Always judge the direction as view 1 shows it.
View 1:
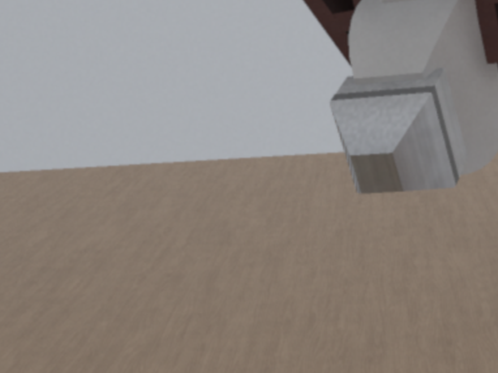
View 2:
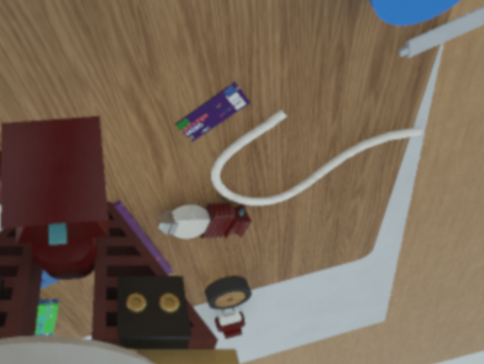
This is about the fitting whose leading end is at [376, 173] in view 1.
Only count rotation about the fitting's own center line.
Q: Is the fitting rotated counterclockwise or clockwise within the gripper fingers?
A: clockwise

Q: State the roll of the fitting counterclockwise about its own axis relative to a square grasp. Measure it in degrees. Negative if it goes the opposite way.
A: -5
